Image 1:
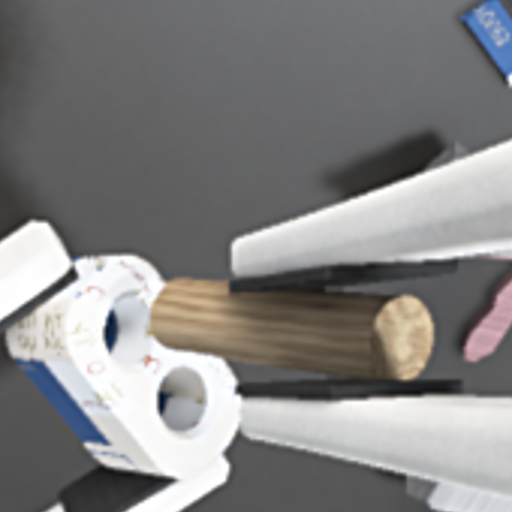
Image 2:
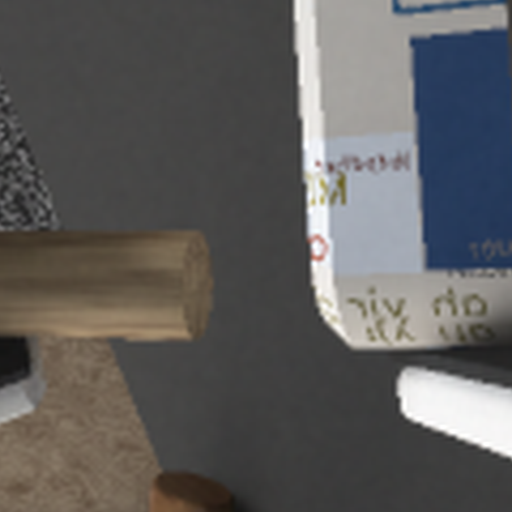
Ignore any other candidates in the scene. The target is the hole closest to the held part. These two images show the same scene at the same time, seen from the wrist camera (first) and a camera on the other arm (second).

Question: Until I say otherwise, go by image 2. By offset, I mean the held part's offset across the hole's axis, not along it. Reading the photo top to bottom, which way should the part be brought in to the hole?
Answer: Toward the top
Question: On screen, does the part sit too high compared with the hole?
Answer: No
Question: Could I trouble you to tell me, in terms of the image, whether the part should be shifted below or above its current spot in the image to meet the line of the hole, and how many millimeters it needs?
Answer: Above, 4.6 mm
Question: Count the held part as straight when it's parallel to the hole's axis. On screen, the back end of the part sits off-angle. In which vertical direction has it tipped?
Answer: Up
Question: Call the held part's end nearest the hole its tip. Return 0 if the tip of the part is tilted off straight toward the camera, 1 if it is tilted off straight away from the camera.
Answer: 1
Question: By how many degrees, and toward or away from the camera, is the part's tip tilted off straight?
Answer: 3 degrees, away from the camera.
